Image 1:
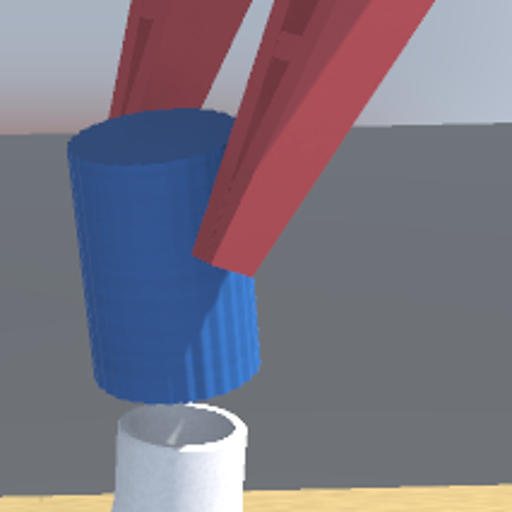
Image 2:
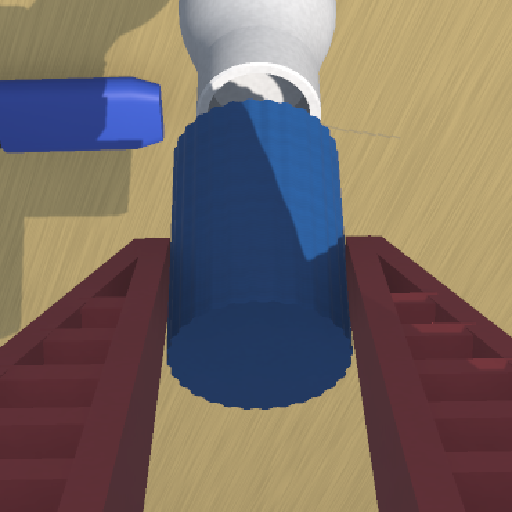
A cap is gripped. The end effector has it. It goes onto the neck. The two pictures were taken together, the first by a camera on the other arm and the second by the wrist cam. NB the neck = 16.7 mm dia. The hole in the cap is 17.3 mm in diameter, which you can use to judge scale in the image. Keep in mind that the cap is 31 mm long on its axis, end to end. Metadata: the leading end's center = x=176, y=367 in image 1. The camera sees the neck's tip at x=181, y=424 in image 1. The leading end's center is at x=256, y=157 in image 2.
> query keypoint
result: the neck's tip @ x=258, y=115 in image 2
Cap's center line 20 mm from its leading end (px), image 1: x=162, y=223
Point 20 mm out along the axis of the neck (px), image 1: x=189, y=279
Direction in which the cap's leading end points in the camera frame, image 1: [0.17, 0.89, 0.43]
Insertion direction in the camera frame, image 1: [0.02, 0.93, 0.38]
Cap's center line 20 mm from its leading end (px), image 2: x=258, y=279
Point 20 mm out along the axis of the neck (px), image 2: x=260, y=210
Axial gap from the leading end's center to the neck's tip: 8 mm
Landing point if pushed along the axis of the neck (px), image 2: x=255, y=122
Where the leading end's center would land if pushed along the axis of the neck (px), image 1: x=173, y=424
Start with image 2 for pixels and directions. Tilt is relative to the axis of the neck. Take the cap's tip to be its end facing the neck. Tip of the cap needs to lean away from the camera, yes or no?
Yes
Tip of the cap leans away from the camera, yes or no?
No
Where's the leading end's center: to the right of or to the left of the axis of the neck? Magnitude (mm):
0 mm
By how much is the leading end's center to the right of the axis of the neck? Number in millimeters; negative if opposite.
0
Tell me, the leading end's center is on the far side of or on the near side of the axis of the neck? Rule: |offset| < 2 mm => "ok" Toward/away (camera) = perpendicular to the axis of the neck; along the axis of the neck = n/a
ok
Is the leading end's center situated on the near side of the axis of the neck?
No
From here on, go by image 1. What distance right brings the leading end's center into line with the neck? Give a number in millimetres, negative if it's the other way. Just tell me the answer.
1
